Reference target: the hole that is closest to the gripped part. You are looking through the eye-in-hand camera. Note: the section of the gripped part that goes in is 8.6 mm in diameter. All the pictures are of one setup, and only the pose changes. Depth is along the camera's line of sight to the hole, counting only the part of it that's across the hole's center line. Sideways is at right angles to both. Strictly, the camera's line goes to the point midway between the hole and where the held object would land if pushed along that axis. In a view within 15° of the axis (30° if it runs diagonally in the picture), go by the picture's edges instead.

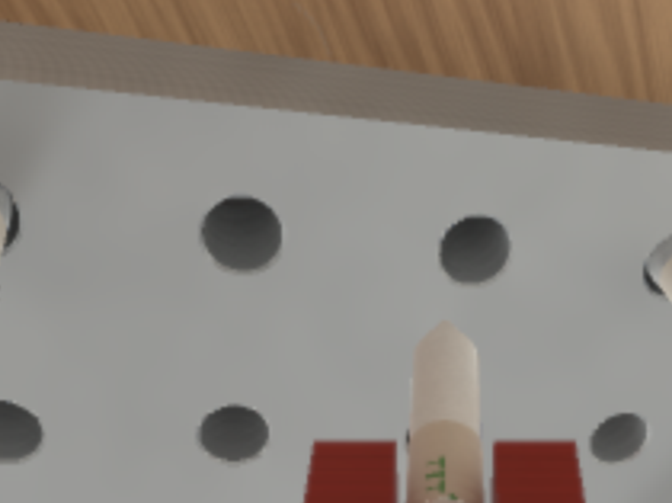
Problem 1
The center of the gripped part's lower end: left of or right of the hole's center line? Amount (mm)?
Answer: 8.7 mm left

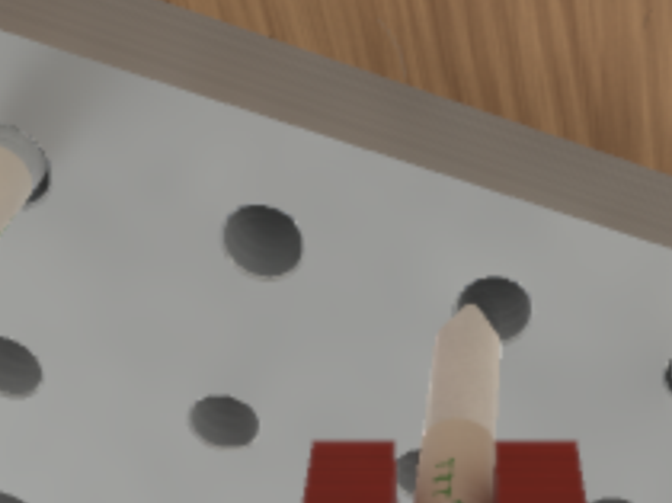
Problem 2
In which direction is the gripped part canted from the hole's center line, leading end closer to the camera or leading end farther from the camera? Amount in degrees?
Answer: 3° closer
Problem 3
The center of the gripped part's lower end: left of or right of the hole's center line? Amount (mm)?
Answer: 3.3 mm left
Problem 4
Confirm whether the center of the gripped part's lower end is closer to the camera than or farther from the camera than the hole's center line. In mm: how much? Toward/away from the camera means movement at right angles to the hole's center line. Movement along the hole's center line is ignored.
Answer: 8.1 mm closer

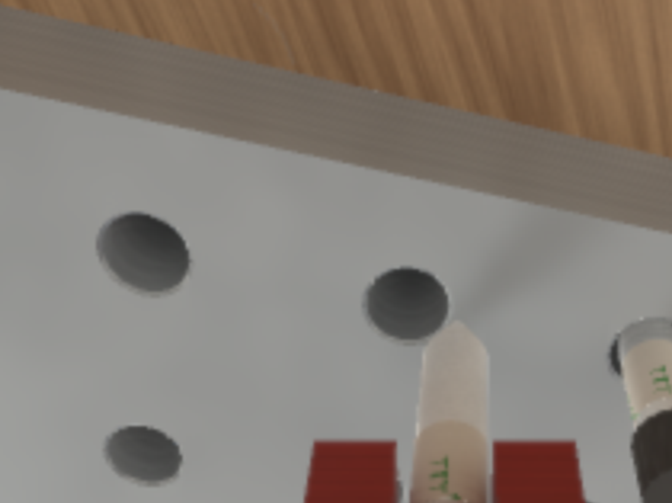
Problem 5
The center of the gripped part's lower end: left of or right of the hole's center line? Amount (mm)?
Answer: 6.8 mm right
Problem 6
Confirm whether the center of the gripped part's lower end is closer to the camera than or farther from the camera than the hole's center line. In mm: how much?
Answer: 2.3 mm farther
